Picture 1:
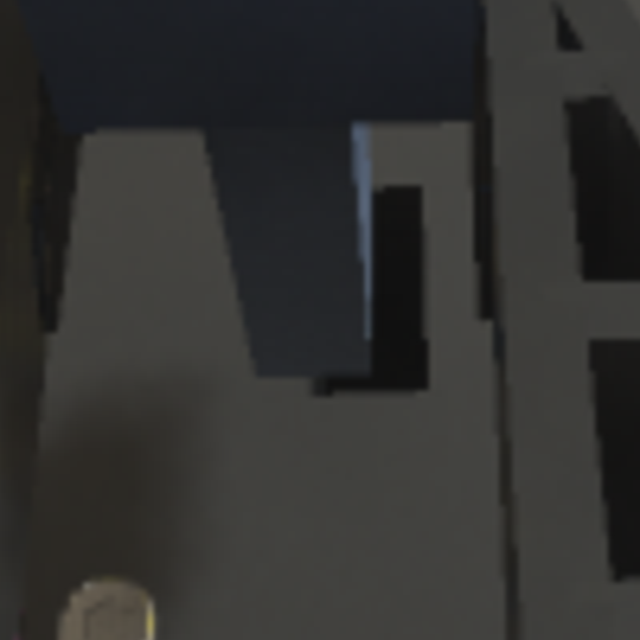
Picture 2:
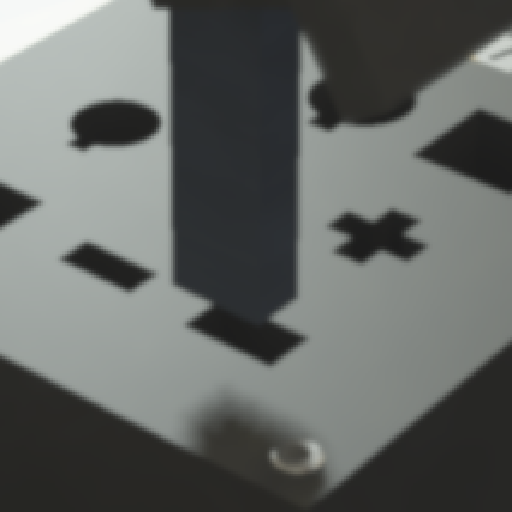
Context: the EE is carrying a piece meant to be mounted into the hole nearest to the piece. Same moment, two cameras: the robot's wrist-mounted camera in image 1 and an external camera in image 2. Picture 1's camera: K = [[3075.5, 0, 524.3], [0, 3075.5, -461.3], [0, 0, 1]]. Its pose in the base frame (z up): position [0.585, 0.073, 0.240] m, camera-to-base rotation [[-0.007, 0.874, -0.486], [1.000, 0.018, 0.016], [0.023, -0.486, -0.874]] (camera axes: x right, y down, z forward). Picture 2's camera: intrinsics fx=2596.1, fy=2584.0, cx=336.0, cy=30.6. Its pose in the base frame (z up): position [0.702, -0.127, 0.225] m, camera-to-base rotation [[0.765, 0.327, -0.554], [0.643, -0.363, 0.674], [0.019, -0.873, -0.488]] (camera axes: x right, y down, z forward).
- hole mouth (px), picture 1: (368, 289)
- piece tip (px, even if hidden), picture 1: (313, 271)
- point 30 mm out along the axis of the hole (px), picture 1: (356, 147)
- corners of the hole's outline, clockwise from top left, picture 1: (309, 189), (422, 185), (428, 391), (311, 395)
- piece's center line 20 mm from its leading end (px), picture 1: (301, 176)
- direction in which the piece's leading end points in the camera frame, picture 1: [-0.02, 0.49, 0.87]
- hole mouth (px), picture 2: (246, 331)
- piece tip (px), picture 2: (234, 294)
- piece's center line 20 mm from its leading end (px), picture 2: (234, 153)
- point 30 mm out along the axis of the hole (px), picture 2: (246, 123)
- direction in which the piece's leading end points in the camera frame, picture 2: [-0.02, 0.87, 0.49]
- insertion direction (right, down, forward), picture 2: [-0.02, 0.87, 0.49]
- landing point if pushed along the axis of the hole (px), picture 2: (234, 346)
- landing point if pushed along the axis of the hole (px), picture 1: (318, 304)
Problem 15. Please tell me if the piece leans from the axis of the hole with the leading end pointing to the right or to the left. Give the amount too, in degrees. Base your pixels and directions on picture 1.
0°
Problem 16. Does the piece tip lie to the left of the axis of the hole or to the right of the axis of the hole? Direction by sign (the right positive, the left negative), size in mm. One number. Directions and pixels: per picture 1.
-3
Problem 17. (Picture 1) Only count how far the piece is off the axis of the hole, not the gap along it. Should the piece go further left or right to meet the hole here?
right
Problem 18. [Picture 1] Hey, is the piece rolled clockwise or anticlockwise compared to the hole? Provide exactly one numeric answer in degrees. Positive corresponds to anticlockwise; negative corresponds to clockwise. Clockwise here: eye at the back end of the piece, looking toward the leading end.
0
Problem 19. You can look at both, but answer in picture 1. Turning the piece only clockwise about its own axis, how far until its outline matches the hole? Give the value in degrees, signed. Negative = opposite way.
0
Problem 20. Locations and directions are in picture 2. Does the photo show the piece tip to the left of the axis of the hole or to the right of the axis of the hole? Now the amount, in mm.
1 mm left
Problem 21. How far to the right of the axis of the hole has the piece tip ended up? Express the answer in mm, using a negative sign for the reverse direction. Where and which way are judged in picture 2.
-1
